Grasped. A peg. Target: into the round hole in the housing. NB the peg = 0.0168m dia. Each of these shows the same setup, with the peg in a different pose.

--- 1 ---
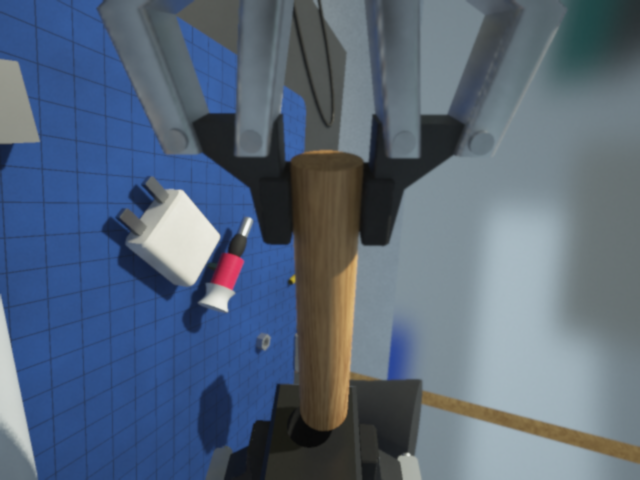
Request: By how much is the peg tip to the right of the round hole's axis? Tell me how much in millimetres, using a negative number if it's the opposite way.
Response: +5.0
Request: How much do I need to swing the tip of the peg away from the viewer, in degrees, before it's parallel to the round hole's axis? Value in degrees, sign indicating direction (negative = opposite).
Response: 0

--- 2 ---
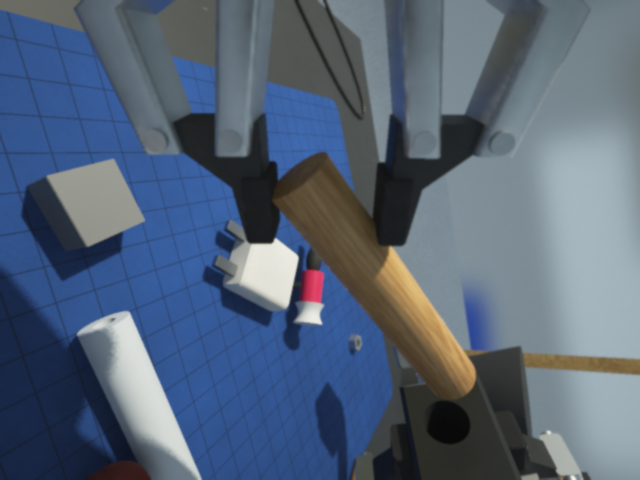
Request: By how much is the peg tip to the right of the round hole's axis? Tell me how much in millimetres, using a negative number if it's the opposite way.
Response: +4.0
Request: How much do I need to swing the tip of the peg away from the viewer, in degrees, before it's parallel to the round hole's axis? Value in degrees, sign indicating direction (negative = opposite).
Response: -5
